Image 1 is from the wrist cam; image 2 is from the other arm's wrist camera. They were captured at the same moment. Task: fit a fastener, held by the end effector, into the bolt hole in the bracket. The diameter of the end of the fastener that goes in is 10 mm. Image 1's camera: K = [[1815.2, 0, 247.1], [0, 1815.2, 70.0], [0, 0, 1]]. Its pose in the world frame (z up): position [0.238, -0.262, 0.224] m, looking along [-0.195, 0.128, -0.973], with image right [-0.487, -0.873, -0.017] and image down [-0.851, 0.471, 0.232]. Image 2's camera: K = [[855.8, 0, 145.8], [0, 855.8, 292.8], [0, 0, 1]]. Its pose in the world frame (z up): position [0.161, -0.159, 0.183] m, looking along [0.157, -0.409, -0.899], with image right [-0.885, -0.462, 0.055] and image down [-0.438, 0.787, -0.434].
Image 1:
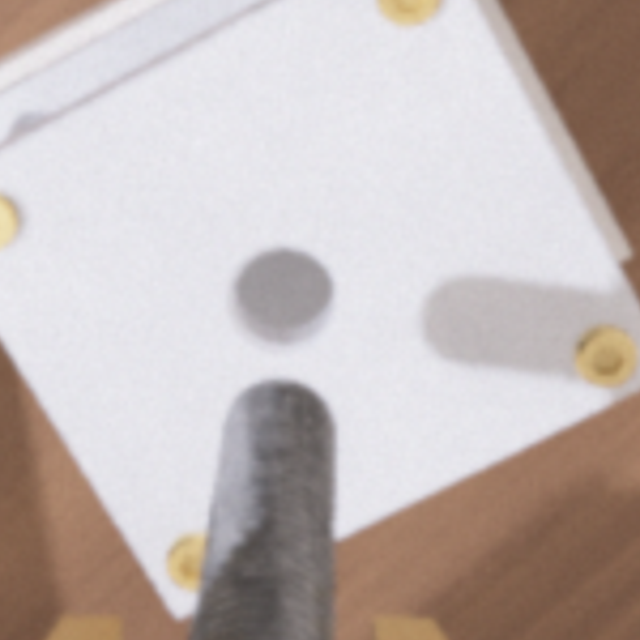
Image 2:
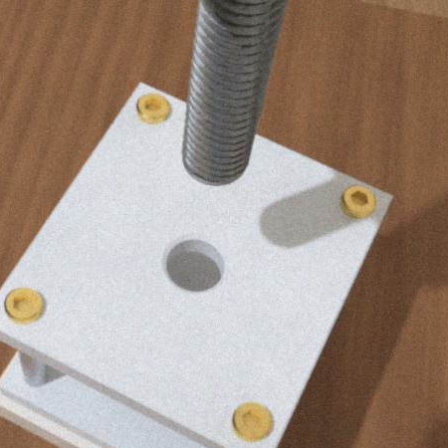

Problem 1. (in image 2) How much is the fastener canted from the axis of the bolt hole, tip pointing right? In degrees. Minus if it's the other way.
1
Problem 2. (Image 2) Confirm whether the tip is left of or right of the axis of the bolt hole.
Left
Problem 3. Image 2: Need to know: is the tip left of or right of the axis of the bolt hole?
Left
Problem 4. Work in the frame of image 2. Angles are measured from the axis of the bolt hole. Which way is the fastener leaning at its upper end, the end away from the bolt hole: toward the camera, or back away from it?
Toward the camera
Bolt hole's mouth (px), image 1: [285, 299]
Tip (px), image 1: [280, 428]
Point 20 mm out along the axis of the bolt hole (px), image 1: [285, 376]
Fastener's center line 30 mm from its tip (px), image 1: [264, 611]
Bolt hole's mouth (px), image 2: [195, 263]
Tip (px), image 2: [214, 158]
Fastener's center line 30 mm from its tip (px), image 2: [240, 11]
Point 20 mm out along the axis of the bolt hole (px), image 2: [209, 204]
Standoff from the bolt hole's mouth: 32.3 mm
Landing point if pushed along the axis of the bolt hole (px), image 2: [192, 262]
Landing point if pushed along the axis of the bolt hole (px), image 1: [280, 295]
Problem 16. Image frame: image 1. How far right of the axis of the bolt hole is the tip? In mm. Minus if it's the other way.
-0.5
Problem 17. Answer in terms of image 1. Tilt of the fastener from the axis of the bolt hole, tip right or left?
Right
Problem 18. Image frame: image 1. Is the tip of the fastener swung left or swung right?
It's swung right.
